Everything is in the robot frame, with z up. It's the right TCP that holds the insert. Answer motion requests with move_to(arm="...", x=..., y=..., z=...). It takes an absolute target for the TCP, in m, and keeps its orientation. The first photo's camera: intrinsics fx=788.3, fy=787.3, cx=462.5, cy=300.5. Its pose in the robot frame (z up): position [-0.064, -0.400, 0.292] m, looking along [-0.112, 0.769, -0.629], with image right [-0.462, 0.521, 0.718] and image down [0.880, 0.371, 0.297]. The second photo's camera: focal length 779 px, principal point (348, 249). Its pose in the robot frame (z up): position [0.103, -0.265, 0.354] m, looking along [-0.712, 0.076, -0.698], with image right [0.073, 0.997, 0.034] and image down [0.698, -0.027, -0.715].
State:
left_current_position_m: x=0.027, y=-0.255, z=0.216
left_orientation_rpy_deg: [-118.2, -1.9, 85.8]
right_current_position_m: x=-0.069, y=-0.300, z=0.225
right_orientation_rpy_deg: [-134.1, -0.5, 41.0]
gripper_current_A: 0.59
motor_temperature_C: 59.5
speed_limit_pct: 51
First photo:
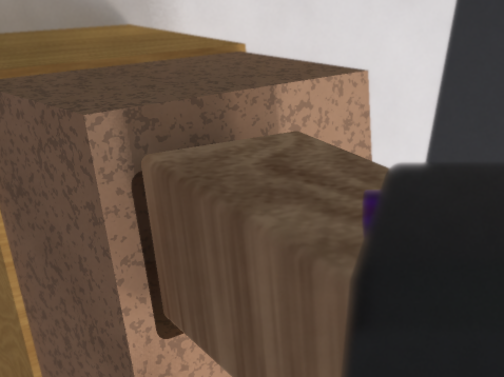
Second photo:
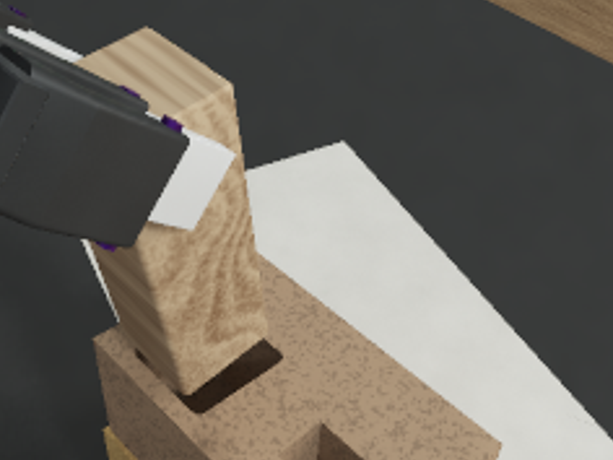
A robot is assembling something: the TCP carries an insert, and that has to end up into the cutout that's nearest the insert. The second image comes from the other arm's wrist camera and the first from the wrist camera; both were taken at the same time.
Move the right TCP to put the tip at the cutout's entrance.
move_to(arm="right", x=-0.065, y=-0.296, z=0.219)
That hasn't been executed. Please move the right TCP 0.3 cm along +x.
move_to(arm="right", x=-0.066, y=-0.300, z=0.225)
